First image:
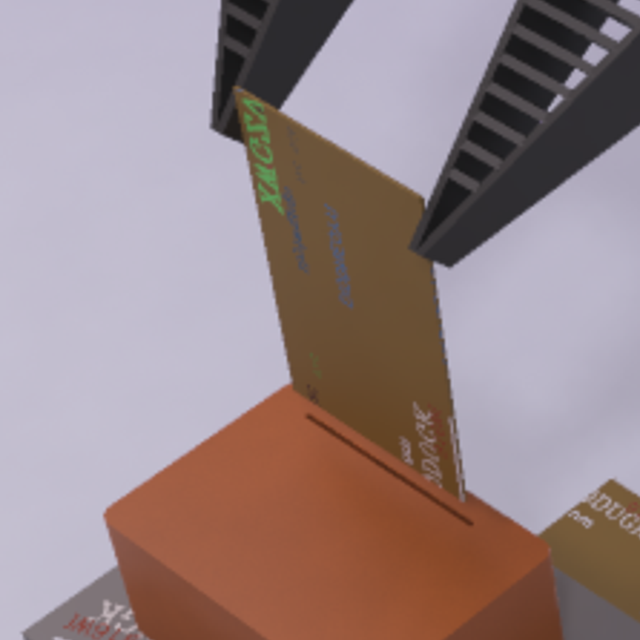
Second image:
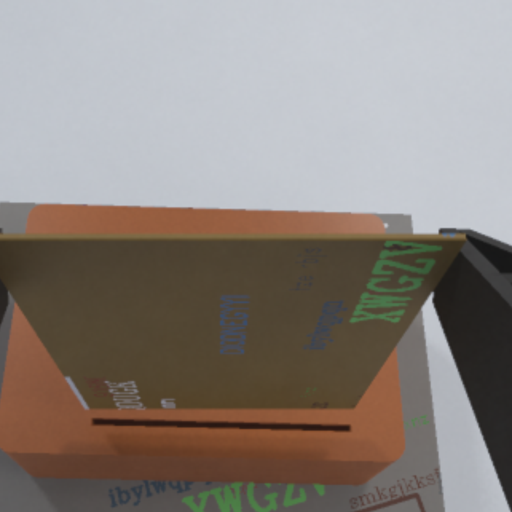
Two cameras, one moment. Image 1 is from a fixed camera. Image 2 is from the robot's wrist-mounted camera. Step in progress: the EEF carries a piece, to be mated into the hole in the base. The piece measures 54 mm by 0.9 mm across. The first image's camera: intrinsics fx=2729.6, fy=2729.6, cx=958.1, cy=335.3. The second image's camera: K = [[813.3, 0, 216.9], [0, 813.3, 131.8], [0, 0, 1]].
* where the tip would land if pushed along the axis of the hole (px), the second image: x=217, y=416
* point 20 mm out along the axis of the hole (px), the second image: x=225, y=403
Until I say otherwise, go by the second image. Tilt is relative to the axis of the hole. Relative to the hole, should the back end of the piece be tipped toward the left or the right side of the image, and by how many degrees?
Toward the right side, 2 degrees
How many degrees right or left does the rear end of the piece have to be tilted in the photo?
2° right.
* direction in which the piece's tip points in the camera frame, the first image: [-0.03, 0.73, 0.69]
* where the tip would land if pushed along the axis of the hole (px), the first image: x=384, y=474
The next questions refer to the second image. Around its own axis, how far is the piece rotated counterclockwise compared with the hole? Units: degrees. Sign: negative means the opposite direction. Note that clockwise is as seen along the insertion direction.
1
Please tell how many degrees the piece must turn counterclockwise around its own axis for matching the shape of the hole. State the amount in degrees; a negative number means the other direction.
-1
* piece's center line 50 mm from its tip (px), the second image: x=220, y=333
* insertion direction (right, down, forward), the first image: [0.00, 0.74, 0.67]
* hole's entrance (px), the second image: x=221, y=424
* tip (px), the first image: x=378, y=444
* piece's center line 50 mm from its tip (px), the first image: x=349, y=275
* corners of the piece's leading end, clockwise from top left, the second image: x=92, y=404, x=346, y=404, x=346, y=409, x=91, y=409
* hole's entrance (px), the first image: x=387, y=468
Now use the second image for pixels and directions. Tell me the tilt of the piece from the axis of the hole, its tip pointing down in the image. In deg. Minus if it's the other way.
0
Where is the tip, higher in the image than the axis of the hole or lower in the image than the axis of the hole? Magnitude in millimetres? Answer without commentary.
higher, 1.7 mm
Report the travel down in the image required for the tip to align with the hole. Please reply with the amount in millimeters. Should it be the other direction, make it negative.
1.7
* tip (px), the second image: x=219, y=406
